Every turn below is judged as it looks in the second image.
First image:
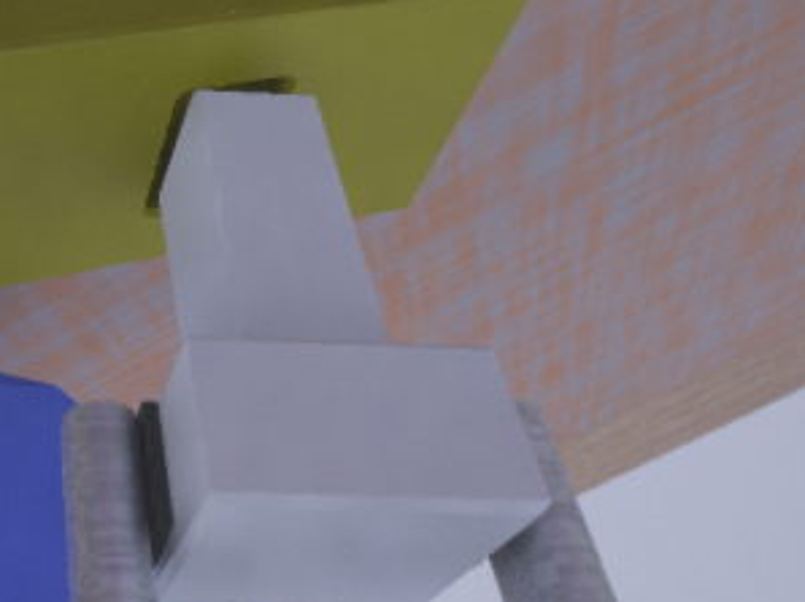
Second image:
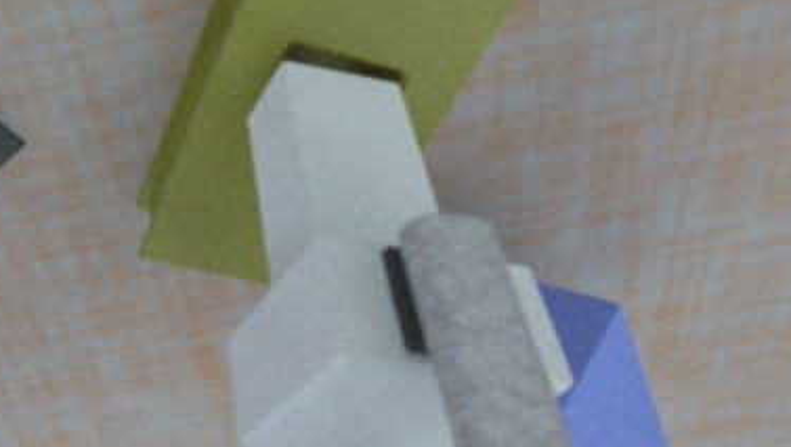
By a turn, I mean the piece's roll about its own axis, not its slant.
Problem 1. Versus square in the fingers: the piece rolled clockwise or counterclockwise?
clockwise
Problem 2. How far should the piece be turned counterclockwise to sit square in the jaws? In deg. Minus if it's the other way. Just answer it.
4
